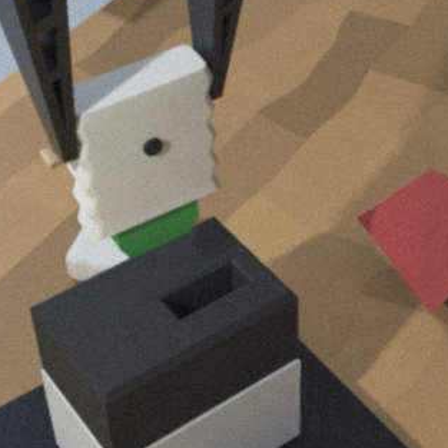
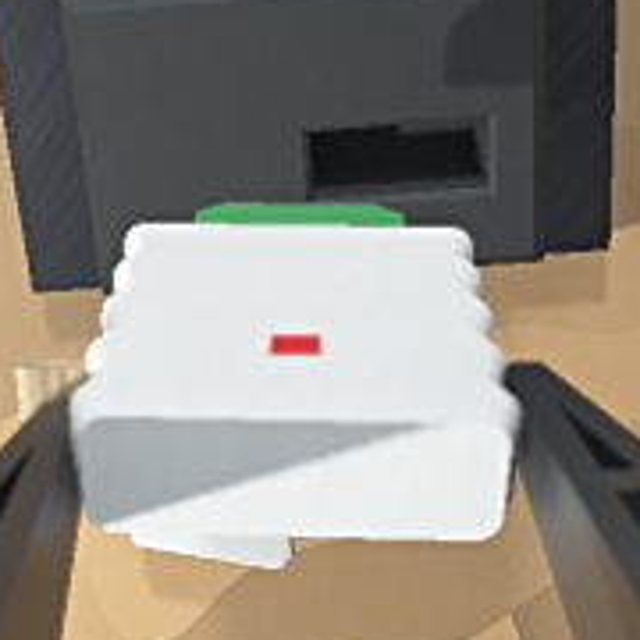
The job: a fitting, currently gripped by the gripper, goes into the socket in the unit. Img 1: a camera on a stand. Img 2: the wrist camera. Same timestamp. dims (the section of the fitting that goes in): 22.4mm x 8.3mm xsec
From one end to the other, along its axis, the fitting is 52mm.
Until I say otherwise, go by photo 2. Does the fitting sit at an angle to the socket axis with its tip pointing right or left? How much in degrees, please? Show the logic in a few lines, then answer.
Tip at (299, 229)
50 mm back along its center line: (293, 463)
If it were straight, that would be at (311, 448)
The difference has a component of 21.4 px left
At about 12.58 px/mm, that's 21.4 / 12.58 = 1.7 mm
Its tail end leans asin(1.7 / 50) = 2° that way, so its tip points right
Final answer: Right, 2 degrees
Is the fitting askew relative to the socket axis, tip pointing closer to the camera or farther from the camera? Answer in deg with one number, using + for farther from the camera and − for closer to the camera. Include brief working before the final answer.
Tip at (299, 229)
50 mm back along its center line: (293, 463)
If it were straight, that would be at (311, 448)
The difference has a component of 11.7 px farther from the camera
At about 11.01 px/mm, that's 11.7 / 11.01 = 1.1 mm
Its tail end leans asin(1.1 / 50) = 1° that way, so its tip points closer to the camera
Final answer: -1
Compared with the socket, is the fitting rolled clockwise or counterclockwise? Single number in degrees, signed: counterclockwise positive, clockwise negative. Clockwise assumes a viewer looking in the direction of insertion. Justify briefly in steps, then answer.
Across its tip, its midline runs from (225, 228) to (373, 230)
Matched to the socket, that would run from (226, 234) to (373, 224)
So it's rolled about 5° clockwise
Final answer: -5
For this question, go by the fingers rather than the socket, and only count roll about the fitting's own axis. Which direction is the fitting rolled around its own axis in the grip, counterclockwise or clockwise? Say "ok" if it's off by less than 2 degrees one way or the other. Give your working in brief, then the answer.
Across its tip, its midline runs from (225, 228) to (373, 230)
Square in the fingers, that would run from (226, 234) to (373, 224)
So it's rolled about 5° clockwise
Final answer: Clockwise
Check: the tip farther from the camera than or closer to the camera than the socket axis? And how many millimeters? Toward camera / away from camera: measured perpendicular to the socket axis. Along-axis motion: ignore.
Closer, 2.8 mm
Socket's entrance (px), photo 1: (206, 288)
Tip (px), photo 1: (154, 238)
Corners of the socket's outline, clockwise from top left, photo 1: (161, 297), (231, 260), (251, 279), (180, 317)
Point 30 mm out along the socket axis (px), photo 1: (201, 209)
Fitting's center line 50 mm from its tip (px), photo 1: (135, 86)
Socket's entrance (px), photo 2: (399, 161)
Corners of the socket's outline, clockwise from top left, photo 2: (308, 133), (489, 119), (489, 188), (313, 202)
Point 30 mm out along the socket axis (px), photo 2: (424, 241)
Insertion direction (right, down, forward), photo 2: [0.02, -0.41, 0.91]
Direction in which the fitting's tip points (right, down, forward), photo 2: [0.04, -0.43, 0.90]
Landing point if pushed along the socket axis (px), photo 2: (295, 160)
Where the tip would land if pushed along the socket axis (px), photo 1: (161, 307)
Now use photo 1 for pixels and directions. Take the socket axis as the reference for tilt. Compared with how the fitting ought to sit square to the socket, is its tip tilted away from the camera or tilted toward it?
Away from the camera
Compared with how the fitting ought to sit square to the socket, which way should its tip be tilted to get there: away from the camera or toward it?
Toward it
